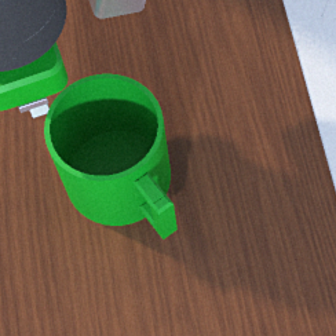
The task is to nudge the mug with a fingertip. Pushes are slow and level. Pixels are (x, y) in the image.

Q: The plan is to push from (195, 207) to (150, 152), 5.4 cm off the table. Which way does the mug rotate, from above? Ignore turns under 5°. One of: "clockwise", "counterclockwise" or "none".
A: counterclockwise

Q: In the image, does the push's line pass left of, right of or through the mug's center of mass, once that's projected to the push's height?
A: Right of it

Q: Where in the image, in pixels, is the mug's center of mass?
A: (117, 162)

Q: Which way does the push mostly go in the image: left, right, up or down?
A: up
